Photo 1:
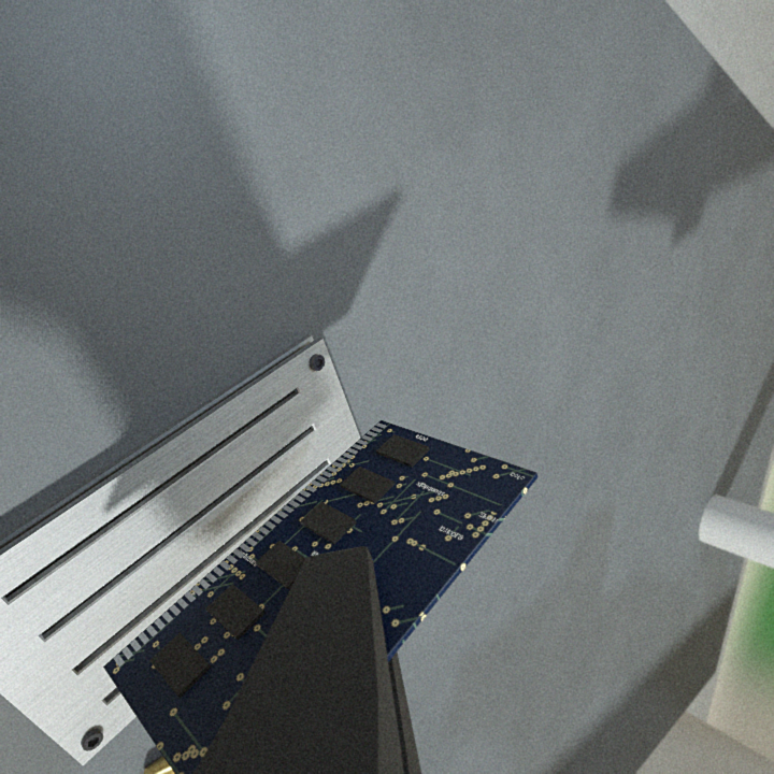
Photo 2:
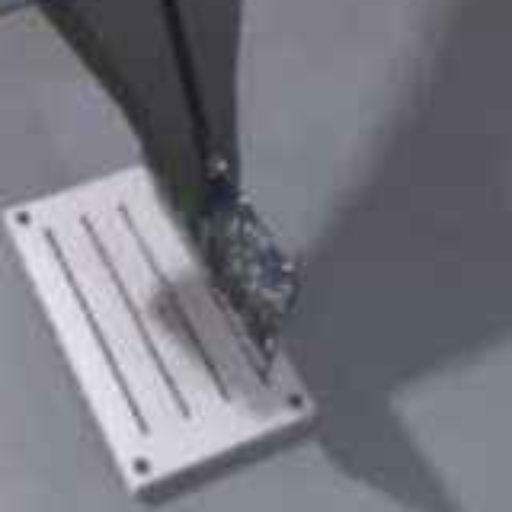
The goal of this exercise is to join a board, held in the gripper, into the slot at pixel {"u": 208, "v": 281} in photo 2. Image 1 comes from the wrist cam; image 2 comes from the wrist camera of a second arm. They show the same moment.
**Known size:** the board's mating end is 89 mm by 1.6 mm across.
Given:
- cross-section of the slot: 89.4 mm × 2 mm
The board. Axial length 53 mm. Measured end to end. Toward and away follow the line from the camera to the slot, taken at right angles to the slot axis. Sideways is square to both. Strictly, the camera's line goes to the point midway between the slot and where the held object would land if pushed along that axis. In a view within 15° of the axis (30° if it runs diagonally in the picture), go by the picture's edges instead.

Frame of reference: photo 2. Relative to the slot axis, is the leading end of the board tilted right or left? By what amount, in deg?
left, 1.6°
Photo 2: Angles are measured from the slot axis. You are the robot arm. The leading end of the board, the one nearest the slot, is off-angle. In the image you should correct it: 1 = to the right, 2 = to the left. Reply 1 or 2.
1
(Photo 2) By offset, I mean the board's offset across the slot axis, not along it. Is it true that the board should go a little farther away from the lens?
Yes
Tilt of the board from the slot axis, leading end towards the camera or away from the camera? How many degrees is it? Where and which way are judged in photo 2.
away, 0.5°
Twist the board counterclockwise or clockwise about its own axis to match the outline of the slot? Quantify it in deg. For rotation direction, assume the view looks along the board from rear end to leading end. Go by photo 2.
clockwise, 1.0°
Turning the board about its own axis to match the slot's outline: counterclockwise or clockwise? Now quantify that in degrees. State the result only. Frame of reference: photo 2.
clockwise, 1.0°
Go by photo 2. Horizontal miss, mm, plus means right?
-4 mm
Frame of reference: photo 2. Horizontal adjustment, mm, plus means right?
4 mm
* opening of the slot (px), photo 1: [173, 480]
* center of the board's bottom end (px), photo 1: [265, 525]
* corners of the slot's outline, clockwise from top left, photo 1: [11, 592], [293, 391], [295, 396], [16, 597]
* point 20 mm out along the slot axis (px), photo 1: [208, 506]
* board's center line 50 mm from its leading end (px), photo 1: [406, 617]
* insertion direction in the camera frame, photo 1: [-0.70, -0.21, 0.69]
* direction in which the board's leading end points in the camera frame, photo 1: [-0.71, -0.19, 0.68]
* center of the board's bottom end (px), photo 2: [199, 262]
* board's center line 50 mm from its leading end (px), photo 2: [217, 166]
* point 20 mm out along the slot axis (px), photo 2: [213, 249]
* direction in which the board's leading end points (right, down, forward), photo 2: [-0.04, 0.52, 0.85]
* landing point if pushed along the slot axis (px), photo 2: [194, 307]
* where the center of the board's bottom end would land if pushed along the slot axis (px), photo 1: [212, 487]
